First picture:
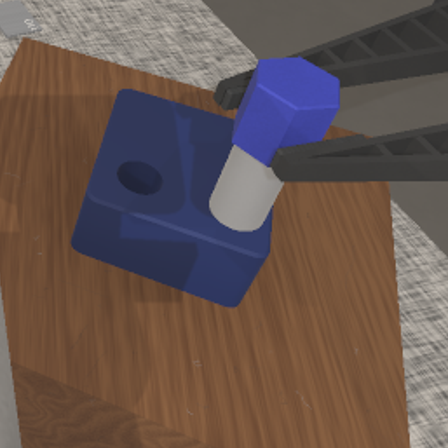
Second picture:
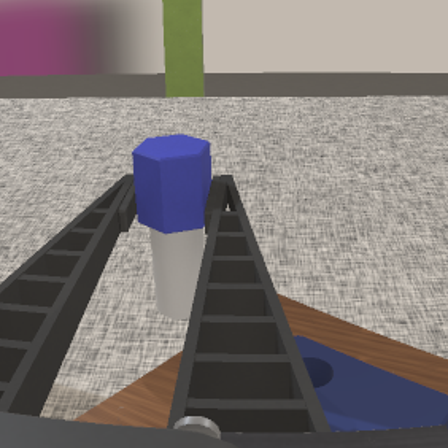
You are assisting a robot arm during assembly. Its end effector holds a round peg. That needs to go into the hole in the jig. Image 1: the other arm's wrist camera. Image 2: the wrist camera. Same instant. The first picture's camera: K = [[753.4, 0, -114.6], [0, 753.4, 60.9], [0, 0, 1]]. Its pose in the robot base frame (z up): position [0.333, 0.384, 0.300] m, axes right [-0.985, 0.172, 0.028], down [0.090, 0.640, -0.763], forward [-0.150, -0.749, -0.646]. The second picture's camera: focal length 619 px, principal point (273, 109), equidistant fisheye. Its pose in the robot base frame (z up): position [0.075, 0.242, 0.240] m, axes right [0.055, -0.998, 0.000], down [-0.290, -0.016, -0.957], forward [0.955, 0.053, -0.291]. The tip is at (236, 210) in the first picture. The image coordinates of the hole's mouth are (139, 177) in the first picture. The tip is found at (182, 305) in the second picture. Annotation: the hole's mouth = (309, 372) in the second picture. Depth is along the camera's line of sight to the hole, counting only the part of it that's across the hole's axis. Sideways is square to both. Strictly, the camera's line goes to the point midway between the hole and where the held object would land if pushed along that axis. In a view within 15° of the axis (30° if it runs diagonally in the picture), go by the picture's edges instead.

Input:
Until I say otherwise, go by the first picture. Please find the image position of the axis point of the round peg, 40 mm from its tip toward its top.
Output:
(288, 102)
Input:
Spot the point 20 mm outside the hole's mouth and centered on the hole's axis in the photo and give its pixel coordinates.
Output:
(155, 134)
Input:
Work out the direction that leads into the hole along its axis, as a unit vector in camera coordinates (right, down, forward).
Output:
[-0.03, 0.76, 0.65]
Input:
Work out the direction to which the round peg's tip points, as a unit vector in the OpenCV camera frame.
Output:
[0.00, 0.76, 0.65]
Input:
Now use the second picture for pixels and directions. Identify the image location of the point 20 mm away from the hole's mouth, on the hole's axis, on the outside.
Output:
(311, 320)
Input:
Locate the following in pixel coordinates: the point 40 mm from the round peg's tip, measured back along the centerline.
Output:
(173, 170)
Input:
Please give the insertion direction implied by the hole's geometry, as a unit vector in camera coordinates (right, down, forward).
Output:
[0.00, 0.96, 0.29]
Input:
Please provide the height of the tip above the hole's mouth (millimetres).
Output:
27 mm
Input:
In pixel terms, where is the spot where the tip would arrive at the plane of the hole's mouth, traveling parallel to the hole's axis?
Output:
(188, 376)
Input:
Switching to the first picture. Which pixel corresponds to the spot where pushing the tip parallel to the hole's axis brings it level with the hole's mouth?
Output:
(206, 268)
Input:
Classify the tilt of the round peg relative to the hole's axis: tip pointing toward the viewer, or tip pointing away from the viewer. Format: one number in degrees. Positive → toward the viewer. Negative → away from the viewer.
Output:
-1
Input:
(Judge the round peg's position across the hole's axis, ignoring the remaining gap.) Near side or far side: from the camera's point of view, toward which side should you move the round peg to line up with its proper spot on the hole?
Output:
Far side
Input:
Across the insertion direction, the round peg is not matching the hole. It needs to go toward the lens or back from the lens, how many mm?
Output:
Back from the lens, 23 mm.
